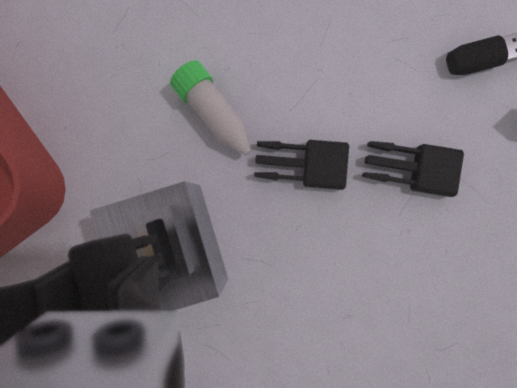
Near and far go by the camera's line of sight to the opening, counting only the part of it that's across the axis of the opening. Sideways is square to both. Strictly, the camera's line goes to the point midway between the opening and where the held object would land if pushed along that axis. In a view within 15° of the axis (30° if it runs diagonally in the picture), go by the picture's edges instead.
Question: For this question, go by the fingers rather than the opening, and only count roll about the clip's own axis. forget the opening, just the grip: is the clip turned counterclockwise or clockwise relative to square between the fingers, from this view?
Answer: counterclockwise
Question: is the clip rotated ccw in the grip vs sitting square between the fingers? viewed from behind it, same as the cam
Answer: yes
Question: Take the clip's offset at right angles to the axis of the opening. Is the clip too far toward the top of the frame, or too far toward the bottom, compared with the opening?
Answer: Too far toward the bottom
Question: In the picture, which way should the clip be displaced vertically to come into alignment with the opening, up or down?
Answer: Up
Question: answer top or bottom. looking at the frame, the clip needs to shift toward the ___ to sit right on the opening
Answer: top
